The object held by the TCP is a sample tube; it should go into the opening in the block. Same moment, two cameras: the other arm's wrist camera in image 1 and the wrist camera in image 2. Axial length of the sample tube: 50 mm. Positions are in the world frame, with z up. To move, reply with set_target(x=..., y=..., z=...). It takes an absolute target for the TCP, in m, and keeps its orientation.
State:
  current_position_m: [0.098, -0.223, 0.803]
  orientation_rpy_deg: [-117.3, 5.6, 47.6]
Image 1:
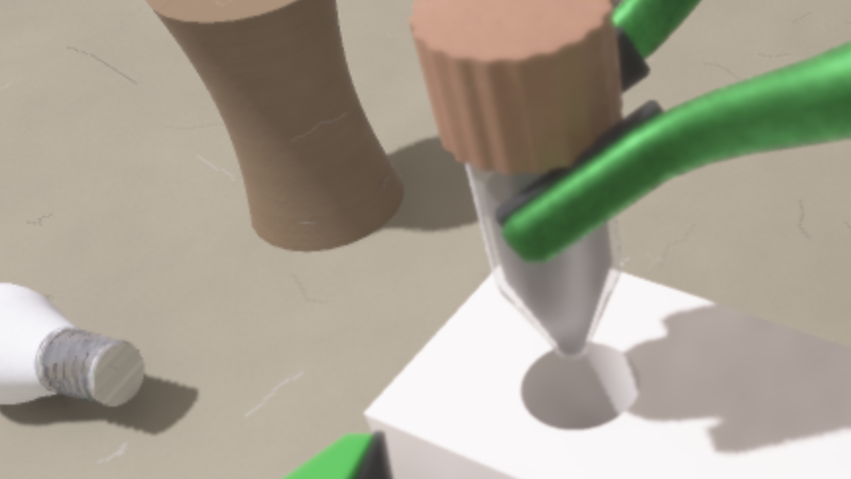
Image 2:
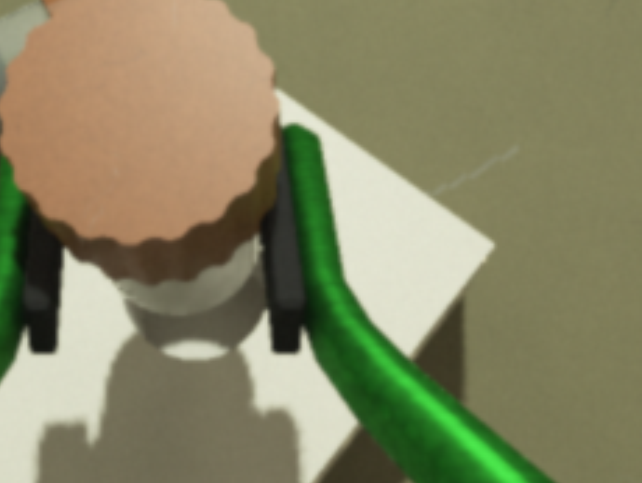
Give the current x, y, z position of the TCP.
[0.098, -0.223, 0.803]
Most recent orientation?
[-117.3, 5.6, 47.6]
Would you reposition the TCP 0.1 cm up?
set_target(x=0.098, y=-0.223, z=0.804)
